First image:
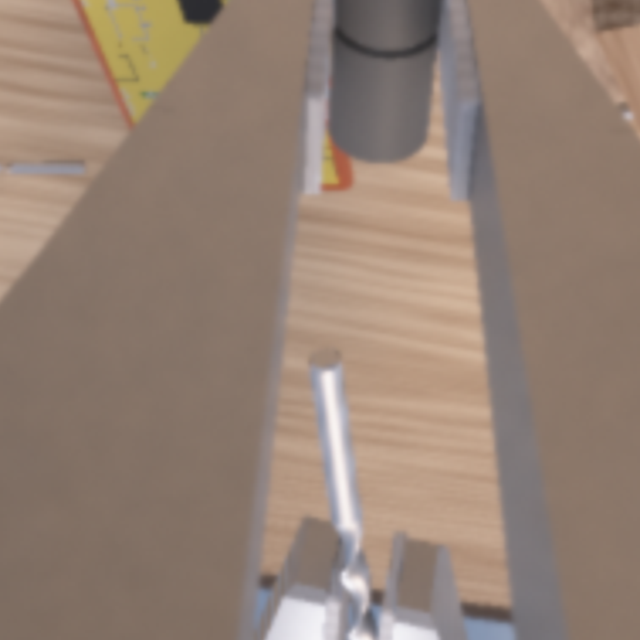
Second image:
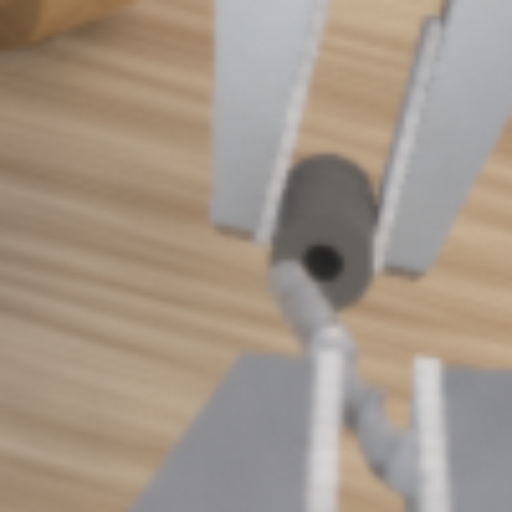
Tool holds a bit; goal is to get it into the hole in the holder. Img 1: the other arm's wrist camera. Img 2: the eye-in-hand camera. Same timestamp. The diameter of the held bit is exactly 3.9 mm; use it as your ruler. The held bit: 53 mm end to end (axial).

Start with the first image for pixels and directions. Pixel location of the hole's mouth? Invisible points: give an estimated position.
(378, 127)
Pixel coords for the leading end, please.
(324, 357)
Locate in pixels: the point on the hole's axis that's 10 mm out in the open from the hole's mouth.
(372, 192)
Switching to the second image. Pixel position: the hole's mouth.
(321, 264)
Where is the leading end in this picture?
(286, 281)
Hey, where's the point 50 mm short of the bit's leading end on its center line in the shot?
(402, 466)
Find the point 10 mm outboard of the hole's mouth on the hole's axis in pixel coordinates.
(319, 298)
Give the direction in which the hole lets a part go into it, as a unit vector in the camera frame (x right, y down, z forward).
[-0.02, -0.29, 0.96]
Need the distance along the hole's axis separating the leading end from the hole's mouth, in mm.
28.3 mm
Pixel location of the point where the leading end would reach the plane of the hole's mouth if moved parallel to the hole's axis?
(298, 185)
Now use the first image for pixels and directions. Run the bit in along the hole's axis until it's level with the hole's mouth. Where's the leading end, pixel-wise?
(335, 177)
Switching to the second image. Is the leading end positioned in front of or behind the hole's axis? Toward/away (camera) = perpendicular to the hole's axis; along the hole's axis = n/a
in front
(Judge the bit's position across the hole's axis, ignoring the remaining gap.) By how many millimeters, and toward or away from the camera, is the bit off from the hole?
8.8 mm toward the camera.
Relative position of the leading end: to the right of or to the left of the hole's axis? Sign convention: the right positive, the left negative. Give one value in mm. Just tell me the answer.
-3.4
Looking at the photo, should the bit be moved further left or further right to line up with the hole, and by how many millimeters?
Further right, 3.4 mm
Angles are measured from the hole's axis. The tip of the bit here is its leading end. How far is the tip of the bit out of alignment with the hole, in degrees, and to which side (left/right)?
11 degrees, left
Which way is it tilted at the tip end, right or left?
left
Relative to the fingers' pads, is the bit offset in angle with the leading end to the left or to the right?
left
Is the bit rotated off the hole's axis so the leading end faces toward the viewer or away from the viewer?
away
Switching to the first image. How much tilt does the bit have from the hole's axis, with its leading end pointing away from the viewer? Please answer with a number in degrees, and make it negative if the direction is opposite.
10
